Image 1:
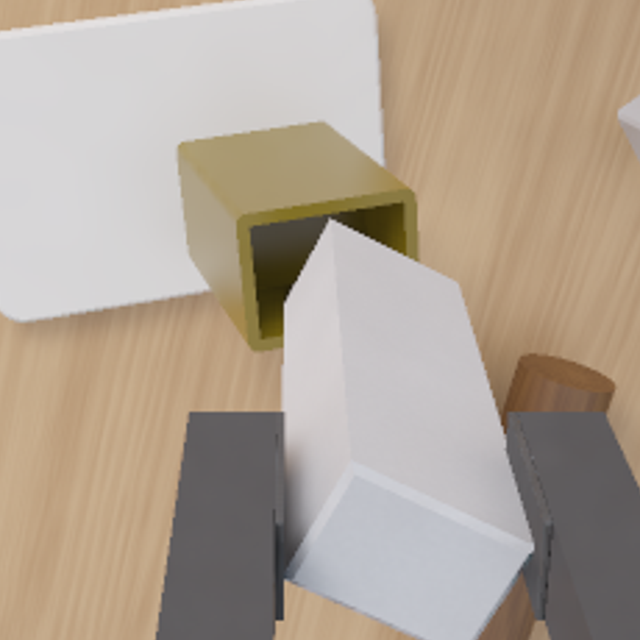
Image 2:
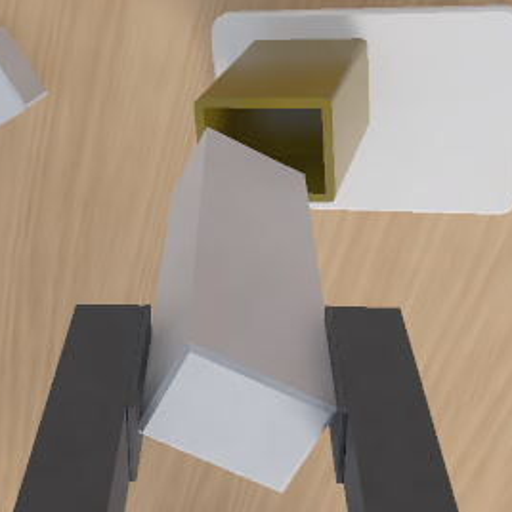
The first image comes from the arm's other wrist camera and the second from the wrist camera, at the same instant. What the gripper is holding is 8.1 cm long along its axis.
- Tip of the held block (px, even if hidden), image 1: [370, 292]
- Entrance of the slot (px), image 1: [331, 271]
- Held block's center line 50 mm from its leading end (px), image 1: [390, 436]
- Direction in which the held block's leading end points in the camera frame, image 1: [0.00, -0.44, 0.90]
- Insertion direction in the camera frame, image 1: [-0.25, -0.42, 0.87]
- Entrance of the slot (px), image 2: [264, 151]
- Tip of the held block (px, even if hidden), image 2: [238, 181]
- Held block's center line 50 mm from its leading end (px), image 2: [237, 304]
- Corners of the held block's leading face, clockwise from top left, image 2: [209, 130], [298, 174], [266, 229], [178, 187]
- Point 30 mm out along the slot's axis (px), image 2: [225, 208]
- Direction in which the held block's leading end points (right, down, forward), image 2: [0.01, -0.43, 0.90]
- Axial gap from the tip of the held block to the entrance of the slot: 14 mm
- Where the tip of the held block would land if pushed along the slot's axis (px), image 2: [256, 155]
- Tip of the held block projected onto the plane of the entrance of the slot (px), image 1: [342, 262]
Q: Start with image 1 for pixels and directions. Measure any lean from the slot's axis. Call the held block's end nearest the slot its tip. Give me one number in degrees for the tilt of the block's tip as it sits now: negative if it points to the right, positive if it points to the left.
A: -15°
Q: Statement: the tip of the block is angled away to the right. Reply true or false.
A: true
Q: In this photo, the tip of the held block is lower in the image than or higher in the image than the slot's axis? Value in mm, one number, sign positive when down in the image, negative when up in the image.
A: -1
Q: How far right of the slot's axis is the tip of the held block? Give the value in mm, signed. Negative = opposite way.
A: 2
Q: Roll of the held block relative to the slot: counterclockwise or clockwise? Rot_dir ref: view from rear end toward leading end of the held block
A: Clockwise
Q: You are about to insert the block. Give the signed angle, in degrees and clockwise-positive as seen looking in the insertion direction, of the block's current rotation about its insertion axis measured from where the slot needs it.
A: +32°
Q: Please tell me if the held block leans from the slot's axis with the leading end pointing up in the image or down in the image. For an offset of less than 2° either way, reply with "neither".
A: neither
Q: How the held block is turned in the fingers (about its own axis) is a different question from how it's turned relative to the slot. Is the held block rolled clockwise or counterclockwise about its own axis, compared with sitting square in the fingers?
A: Clockwise
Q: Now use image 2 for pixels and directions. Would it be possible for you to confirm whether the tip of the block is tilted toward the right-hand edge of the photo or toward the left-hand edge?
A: It is tilted toward the left-hand edge.
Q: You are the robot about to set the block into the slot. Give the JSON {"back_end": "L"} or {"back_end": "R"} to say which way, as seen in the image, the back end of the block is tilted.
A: {"back_end": "R"}
